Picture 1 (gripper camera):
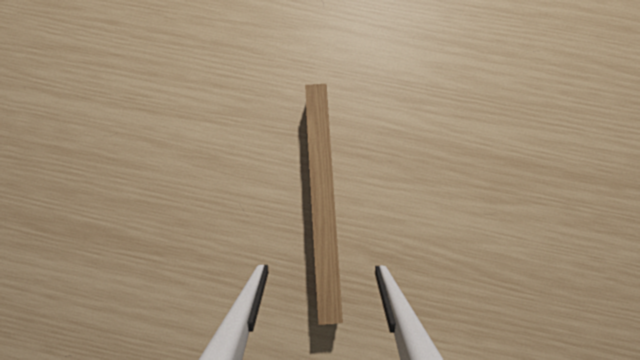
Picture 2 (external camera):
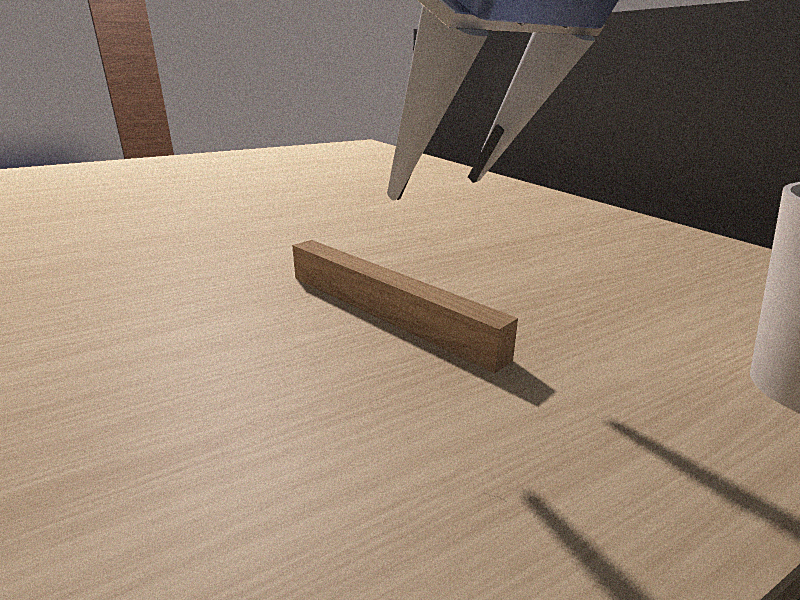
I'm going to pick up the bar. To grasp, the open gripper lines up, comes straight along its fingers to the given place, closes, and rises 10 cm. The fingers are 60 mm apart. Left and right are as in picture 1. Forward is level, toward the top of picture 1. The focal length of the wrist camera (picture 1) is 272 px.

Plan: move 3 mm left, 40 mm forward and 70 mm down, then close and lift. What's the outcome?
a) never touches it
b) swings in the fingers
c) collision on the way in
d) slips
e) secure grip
d

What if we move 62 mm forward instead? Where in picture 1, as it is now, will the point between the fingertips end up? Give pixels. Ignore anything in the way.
(321, 161)

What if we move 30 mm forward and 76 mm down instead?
(321, 215)

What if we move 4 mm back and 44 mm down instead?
(321, 262)

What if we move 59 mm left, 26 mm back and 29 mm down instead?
(232, 301)
